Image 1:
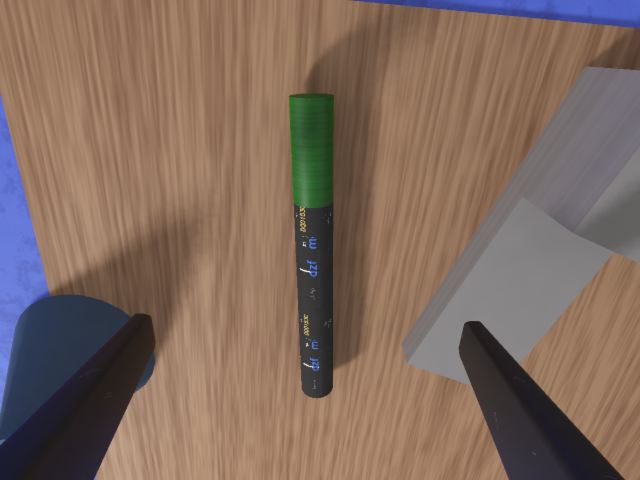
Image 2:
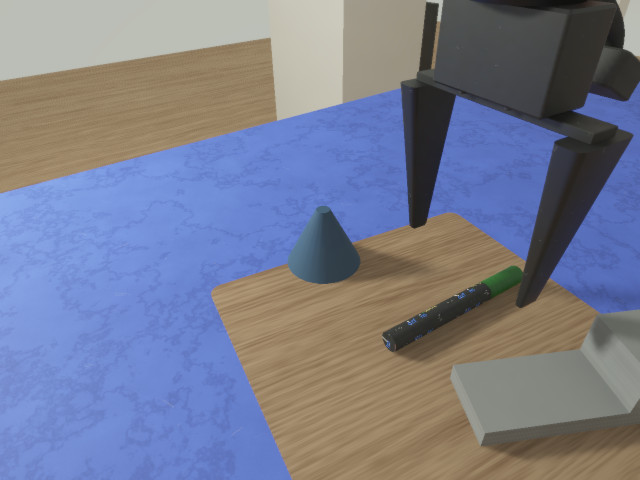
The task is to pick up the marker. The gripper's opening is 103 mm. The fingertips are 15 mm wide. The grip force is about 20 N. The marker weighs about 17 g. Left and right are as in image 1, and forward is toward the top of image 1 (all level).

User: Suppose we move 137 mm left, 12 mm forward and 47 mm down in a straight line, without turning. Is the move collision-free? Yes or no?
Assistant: Yes
